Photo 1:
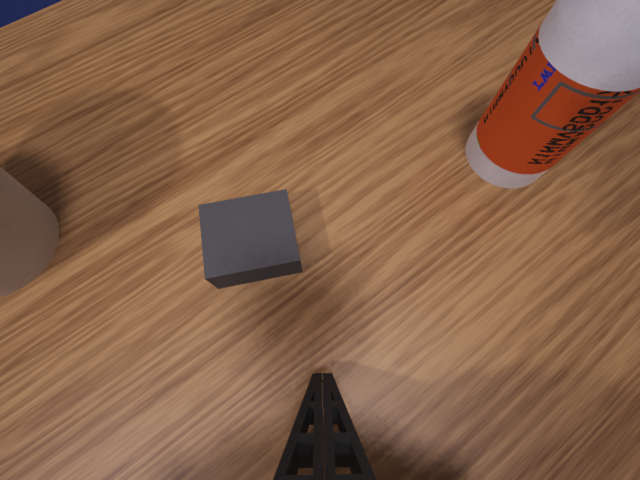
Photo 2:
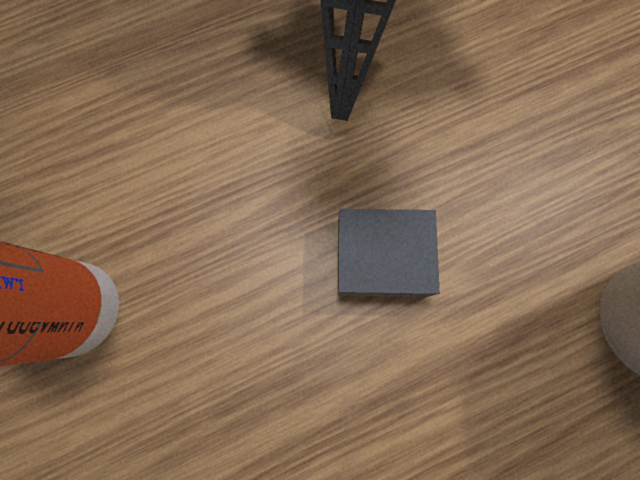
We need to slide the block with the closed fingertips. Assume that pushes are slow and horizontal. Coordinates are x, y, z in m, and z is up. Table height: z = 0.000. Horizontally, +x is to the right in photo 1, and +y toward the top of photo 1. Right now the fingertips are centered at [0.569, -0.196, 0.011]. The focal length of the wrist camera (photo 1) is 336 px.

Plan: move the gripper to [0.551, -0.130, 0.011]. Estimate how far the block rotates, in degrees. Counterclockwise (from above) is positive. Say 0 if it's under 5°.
26

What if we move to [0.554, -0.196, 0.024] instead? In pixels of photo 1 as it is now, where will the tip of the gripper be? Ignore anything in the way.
[284, 377]
